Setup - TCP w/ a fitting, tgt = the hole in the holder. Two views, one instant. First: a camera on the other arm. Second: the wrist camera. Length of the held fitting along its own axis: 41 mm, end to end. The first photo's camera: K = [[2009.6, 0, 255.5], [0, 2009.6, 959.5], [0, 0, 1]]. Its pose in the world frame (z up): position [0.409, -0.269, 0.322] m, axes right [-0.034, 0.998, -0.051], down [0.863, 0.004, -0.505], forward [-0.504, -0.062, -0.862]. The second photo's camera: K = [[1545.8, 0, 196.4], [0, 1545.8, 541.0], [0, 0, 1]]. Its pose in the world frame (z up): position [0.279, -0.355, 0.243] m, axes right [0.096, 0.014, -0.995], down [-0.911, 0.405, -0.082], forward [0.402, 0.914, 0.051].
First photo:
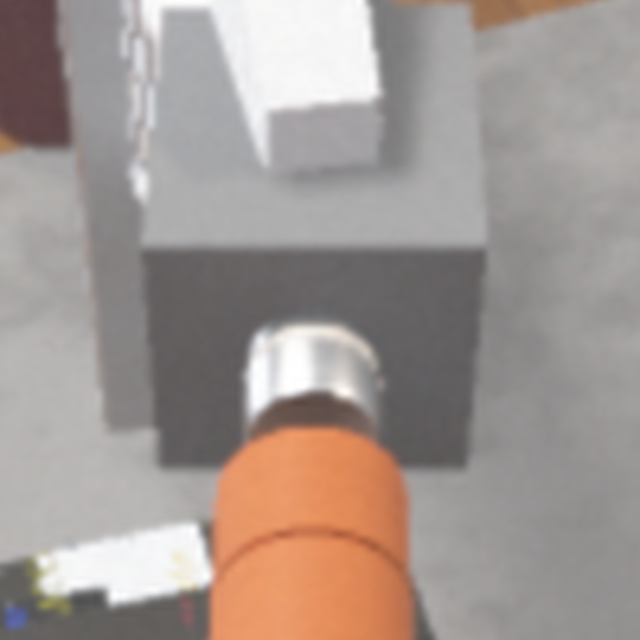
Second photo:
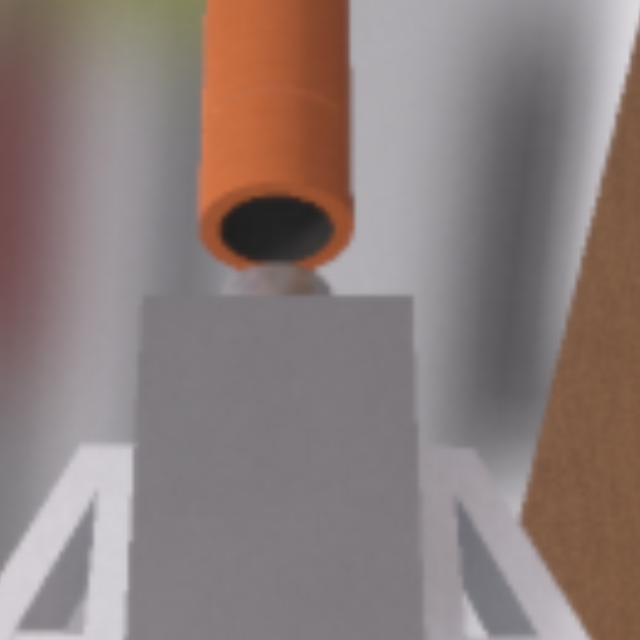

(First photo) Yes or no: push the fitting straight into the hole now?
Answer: Yes. It's lined up and straight, so slide it straight in.
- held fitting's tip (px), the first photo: (312, 439)
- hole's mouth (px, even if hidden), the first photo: (312, 502)
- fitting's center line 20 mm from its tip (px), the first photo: (314, 206)
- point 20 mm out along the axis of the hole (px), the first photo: (313, 257)
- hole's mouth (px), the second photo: (275, 230)
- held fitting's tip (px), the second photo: (276, 294)
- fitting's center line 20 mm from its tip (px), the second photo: (274, 588)
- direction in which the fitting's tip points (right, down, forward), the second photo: [0.03, -0.91, 0.42]
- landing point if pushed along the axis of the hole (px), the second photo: (277, 231)
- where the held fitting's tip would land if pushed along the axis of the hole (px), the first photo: (312, 503)
